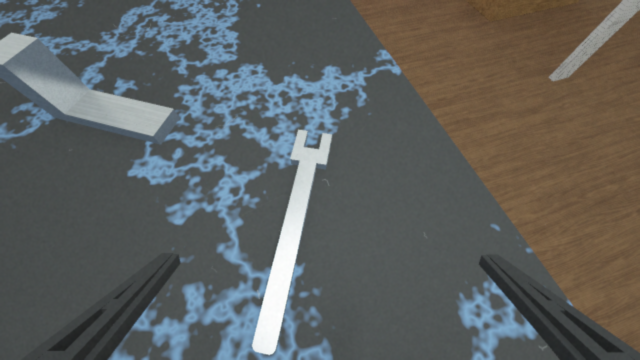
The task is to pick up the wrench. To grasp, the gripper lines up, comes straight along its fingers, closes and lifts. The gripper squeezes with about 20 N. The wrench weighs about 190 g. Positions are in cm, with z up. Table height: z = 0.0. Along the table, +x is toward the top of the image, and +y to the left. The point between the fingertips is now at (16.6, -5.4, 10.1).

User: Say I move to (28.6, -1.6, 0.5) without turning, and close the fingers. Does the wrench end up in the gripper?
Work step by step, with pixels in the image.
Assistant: Open fingertips: (223, 144) and (339, 145)
Their height above the table: 0.5 cm
Way in: clear.
The fingers overlap it by 0.8 cm from their tips.
Width at the pads: 3.1 cm
Once gripped, the pads press on it head-on.
Weight: about 190 g
Center of mass: (296, 211)
The pads can hold that.
Answer: Yes
